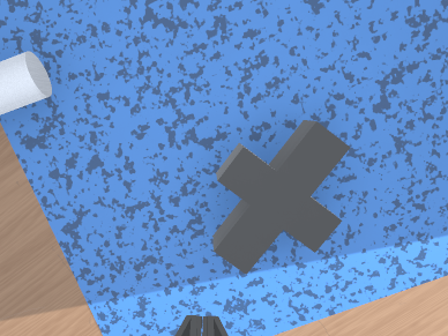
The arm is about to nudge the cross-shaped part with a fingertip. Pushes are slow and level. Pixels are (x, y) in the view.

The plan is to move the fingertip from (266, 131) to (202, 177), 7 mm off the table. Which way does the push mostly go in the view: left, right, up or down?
left

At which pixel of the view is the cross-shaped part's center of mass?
(275, 195)

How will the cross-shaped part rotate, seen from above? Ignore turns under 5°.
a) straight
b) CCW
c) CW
b
